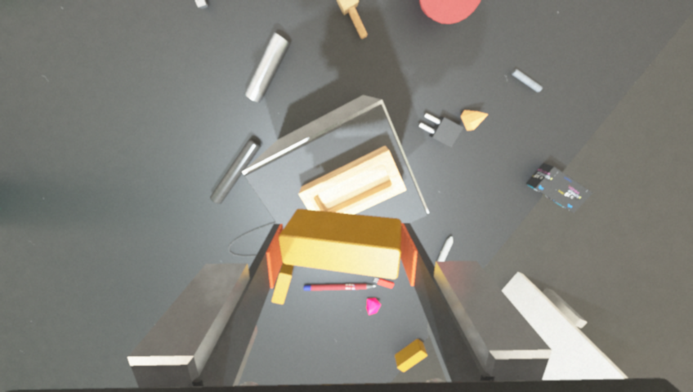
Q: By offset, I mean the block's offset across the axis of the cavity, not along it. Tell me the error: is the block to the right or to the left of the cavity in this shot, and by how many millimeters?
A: To the left, 5.9 millimeters
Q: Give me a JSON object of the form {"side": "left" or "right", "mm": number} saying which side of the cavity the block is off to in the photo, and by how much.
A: {"side": "left", "mm": 5.9}
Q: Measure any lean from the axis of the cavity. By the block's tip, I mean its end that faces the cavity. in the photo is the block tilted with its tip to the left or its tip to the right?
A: right
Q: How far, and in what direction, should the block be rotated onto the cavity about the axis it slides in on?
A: 26.3 degrees counterclockwise
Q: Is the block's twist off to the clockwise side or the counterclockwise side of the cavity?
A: clockwise
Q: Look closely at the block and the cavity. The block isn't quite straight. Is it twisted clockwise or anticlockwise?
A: clockwise
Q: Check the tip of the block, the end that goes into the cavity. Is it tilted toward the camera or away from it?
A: Toward the camera
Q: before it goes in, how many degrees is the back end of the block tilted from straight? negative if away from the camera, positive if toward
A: -5.6°
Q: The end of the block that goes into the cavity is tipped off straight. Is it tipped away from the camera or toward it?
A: toward
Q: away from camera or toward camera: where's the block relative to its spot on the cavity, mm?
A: toward camera, 1.6 mm
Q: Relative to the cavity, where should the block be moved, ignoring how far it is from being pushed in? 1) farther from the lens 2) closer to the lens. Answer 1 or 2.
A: 1
